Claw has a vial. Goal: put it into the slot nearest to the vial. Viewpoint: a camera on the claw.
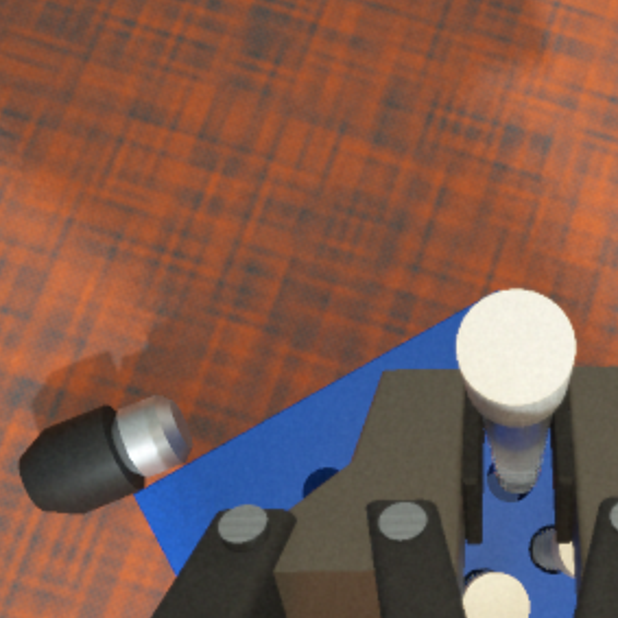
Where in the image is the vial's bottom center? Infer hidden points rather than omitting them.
(517,471)
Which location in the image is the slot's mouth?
(510,478)
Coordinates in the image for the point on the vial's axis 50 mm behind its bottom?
(517,428)
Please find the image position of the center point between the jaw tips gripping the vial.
(516,401)
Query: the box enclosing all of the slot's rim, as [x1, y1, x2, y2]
[486, 454, 534, 502]
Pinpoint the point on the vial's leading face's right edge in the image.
(538,471)
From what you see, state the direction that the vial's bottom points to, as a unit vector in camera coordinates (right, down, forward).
[0.01, 0.23, 0.97]
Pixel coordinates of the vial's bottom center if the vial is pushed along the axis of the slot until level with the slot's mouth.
(509,481)
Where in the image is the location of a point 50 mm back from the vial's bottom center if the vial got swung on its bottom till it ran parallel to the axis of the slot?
(547,437)
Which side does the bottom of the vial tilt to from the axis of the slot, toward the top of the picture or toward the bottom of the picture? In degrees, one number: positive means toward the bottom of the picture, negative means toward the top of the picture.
1.3
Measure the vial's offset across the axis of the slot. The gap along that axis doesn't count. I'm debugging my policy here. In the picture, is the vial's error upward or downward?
Downward
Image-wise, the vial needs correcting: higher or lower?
Higher
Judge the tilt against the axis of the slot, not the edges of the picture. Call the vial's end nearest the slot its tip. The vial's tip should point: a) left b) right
a
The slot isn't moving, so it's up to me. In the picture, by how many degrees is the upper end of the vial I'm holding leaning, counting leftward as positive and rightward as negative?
4.4°
